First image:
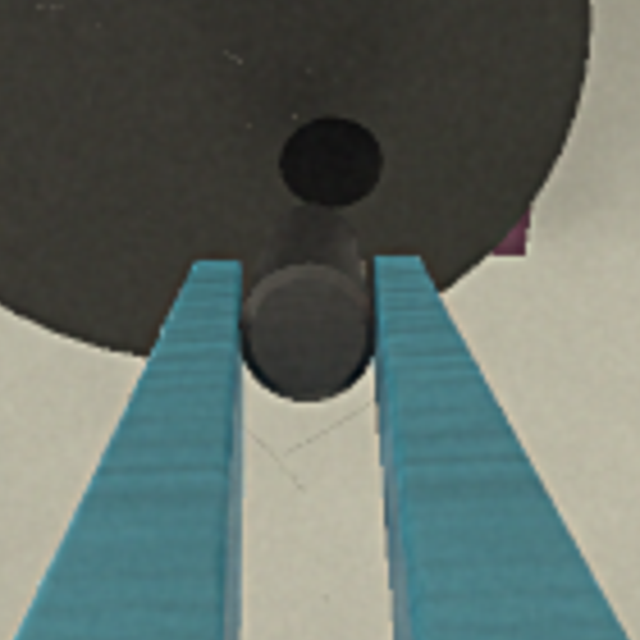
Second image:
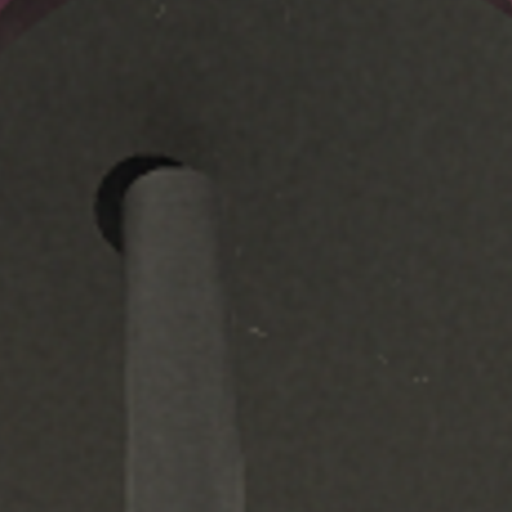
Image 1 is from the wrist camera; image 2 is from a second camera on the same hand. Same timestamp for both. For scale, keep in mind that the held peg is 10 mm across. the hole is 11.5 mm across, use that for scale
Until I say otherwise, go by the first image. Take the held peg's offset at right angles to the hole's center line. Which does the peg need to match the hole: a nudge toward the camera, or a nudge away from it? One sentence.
It needs a nudge toward the camera.
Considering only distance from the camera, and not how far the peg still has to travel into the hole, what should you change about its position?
Move it closer to the camera
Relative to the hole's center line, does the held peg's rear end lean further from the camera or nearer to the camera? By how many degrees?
25 deg nearer
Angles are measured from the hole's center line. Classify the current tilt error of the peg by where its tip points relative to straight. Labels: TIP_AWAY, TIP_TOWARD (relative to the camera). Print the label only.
TIP_AWAY
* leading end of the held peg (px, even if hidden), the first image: x=311, y=250
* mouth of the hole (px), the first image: x=331, y=163
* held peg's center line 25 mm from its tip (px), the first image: x=310, y=274
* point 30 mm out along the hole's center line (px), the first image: x=339, y=307
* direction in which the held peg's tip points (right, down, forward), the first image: [-0.03, -0.05, 1.00]
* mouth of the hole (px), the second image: x=149, y=208
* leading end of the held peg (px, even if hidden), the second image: x=173, y=200
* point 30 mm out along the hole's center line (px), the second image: x=147, y=313
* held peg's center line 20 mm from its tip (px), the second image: x=179, y=354
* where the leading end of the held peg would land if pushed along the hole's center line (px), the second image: x=173, y=166
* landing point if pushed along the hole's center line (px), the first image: x=309, y=198
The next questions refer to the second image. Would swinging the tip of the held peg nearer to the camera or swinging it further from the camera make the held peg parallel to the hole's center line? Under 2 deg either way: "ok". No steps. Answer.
further
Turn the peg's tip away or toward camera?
away
